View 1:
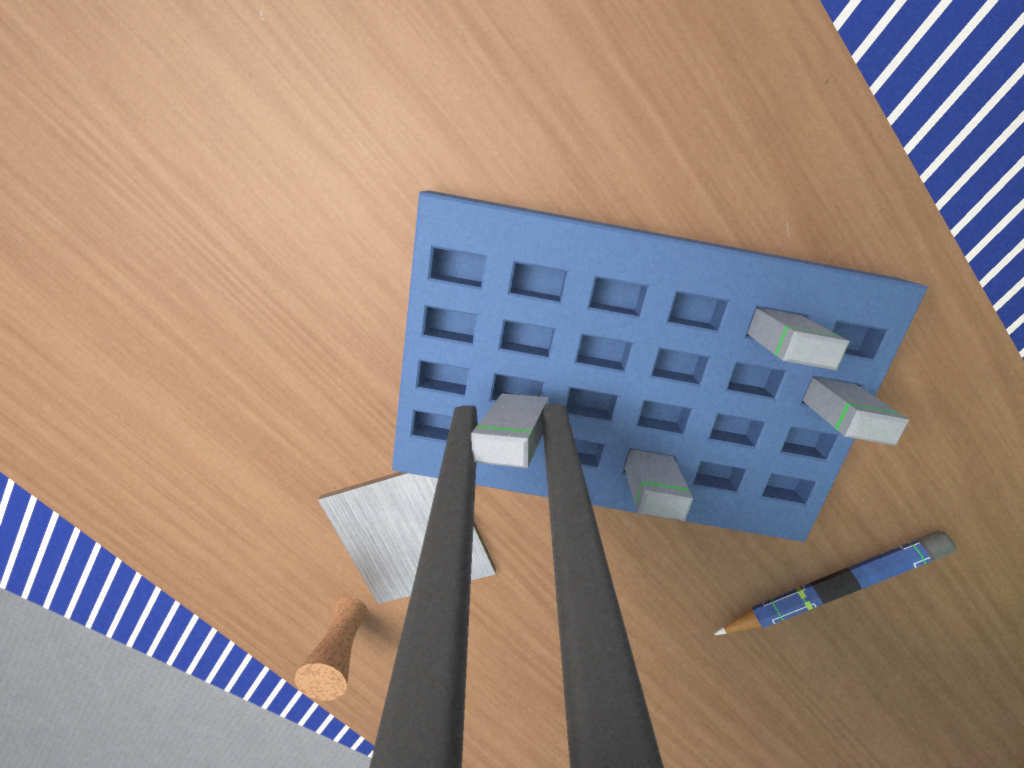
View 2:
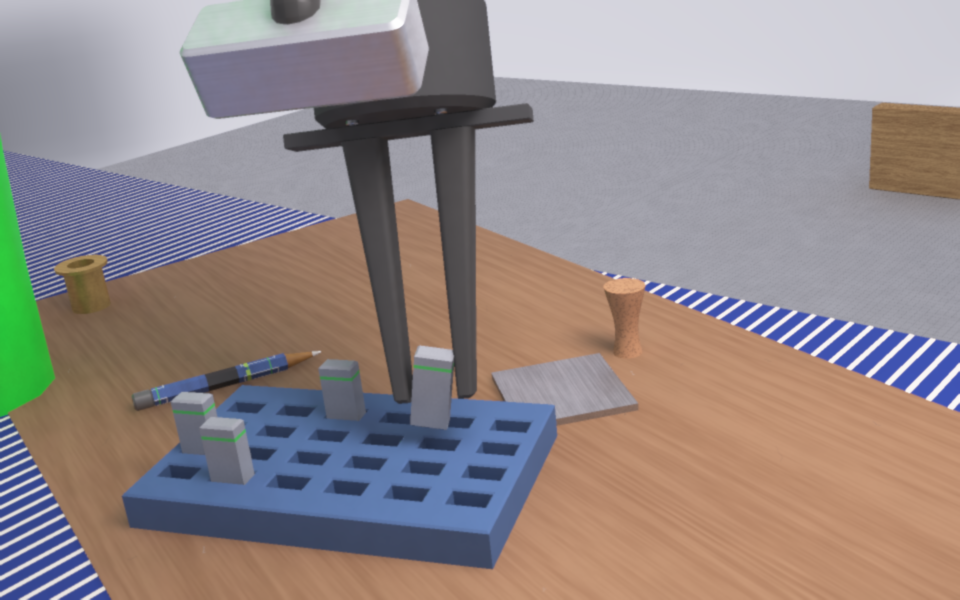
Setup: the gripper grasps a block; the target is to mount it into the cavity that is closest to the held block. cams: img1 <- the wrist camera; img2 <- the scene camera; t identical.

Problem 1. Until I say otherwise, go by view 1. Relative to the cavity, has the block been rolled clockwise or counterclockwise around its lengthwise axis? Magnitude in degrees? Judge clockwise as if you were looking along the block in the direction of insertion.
Counterclockwise, 10°
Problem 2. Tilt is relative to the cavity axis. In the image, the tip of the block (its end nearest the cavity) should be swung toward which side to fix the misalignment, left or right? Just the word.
left
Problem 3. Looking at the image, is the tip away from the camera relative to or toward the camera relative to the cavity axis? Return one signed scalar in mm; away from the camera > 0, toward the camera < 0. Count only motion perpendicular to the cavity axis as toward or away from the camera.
1.2
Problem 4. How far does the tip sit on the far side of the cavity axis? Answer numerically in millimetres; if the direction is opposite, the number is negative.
1.2
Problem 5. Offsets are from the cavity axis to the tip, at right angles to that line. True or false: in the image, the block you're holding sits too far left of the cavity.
False
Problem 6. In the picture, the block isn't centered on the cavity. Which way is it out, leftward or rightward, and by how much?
Rightward, 3.0 mm
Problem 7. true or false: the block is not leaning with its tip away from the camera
false
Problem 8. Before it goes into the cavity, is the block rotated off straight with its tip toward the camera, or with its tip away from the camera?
It's rotated with its tip away from the camera.
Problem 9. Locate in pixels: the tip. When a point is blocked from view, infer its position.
(525, 406)
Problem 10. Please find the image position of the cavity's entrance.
(517, 392)
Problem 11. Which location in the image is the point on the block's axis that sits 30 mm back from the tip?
(501, 447)
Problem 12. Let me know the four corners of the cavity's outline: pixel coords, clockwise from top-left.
(495, 375), (543, 383), (538, 408), (491, 400)
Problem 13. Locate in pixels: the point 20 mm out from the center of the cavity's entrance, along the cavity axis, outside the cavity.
(514, 419)
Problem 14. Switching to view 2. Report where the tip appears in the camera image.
(430, 423)
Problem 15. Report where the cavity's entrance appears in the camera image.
(438, 443)
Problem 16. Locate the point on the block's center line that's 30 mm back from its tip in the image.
(434, 358)
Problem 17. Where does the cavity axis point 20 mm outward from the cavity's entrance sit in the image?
(433, 398)
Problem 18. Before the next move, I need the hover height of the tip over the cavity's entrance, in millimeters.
8.2 mm
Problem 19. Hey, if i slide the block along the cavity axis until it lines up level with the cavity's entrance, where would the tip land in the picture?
(432, 441)
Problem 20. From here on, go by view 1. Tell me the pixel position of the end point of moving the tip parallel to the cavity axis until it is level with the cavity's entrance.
(526, 396)
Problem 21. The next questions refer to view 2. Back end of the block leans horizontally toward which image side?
Right
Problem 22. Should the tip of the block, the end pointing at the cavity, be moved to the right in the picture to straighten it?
Yes
